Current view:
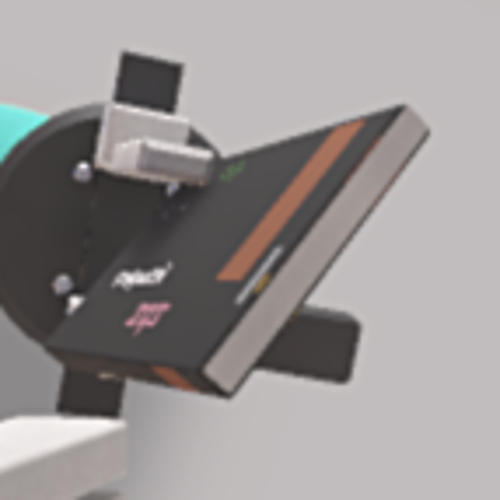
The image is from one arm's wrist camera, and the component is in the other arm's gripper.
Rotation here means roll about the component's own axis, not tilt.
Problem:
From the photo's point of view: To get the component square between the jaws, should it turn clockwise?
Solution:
No
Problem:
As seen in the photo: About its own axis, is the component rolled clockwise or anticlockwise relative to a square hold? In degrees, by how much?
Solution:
Clockwise, 32.3°
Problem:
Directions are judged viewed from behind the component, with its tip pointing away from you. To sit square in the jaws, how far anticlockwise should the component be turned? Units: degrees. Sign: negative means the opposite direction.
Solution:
-32.3
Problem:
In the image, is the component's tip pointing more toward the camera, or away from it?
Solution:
Toward
